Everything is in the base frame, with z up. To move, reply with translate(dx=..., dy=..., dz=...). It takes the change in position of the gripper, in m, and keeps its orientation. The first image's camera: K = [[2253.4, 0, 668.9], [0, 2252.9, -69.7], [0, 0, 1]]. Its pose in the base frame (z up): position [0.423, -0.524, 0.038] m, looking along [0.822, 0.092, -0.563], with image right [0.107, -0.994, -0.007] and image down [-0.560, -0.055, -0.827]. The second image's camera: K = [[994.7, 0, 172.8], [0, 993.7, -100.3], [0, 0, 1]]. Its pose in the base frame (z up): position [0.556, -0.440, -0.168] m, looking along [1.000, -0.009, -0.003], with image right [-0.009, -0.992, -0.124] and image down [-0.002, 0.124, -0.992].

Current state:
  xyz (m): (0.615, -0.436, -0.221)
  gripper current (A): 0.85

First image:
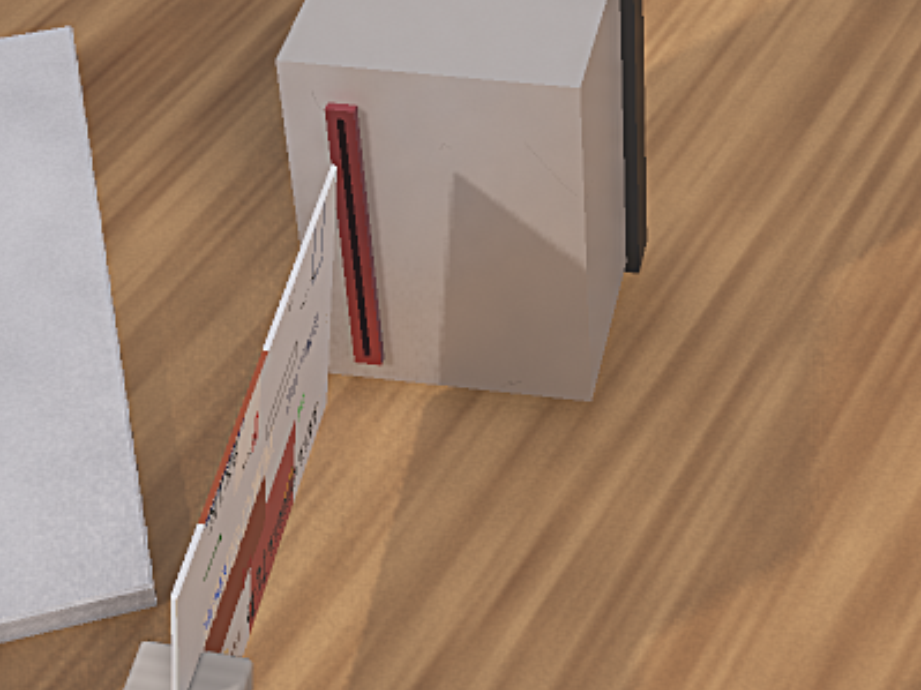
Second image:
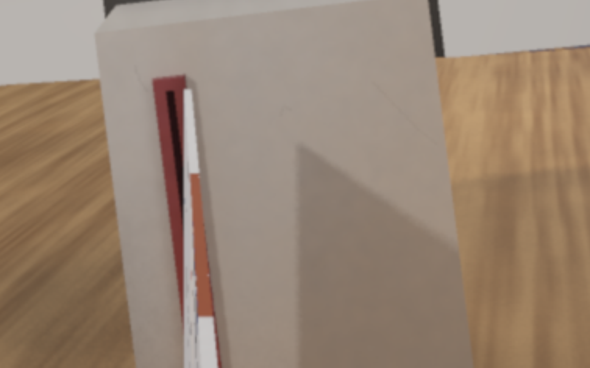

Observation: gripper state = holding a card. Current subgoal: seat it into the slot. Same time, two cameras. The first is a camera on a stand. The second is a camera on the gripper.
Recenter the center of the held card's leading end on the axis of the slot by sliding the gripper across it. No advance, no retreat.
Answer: translate(dx=0.000, dy=0.000, dz=-0.003)
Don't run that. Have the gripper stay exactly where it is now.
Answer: translate(dx=0.000, dy=0.000, dz=0.000)
